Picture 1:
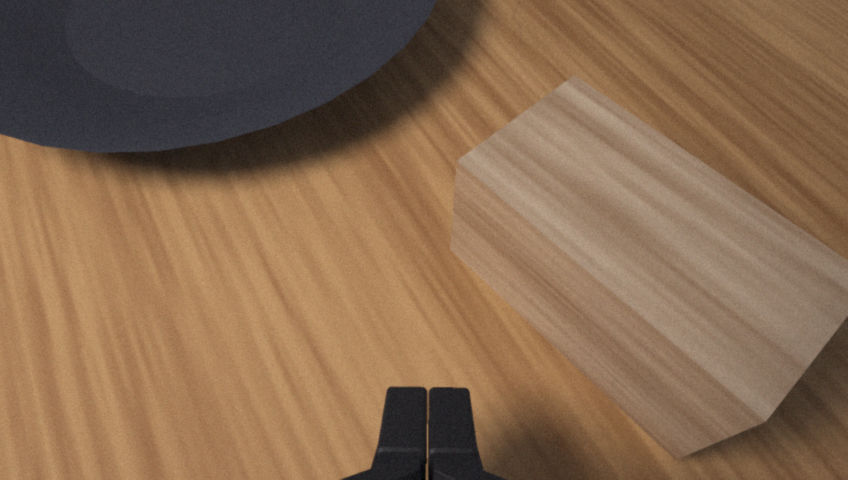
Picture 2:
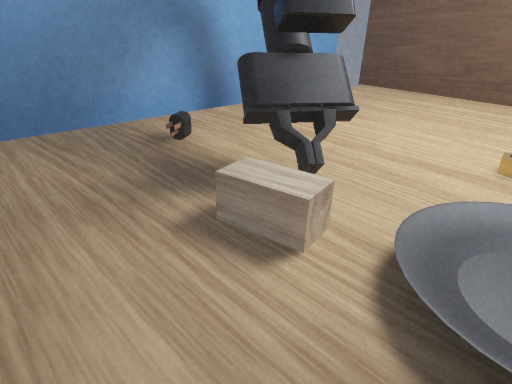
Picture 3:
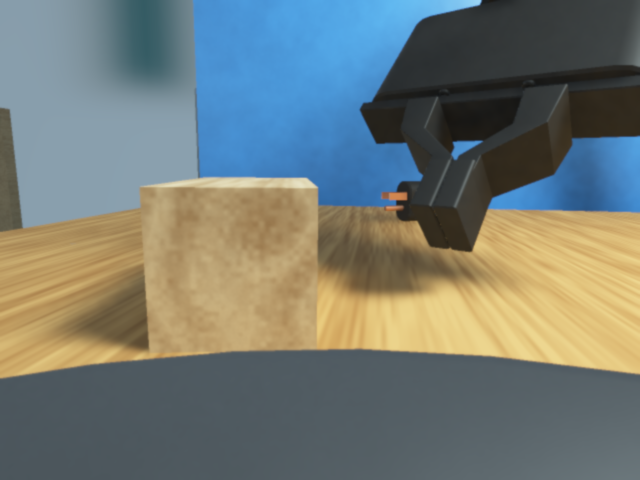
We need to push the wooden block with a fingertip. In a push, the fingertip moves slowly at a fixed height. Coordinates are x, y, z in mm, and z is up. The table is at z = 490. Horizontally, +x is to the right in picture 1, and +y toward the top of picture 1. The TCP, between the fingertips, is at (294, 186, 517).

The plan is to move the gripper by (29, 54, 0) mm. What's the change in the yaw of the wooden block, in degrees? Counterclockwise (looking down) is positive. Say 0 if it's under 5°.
-24

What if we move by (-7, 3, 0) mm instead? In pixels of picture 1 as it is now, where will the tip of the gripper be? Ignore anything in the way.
(397, 428)

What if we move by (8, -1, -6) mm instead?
(461, 451)

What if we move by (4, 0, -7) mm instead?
(443, 449)
